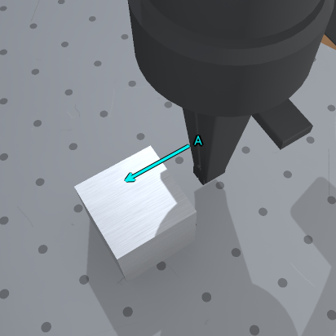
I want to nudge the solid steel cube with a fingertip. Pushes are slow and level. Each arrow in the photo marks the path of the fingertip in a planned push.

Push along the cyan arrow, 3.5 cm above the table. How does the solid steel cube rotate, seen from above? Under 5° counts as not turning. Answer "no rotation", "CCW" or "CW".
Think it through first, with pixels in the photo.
The push goes from (188, 146) to (126, 180).
In the photo, it goes mostly left.
The center of mass is at (138, 215). Projected to the push's height, it's at (137, 210).
The push's line passes above the center of mass.
Pushing left, above the center of mass, turns it counterclockwise.
Answer: CCW
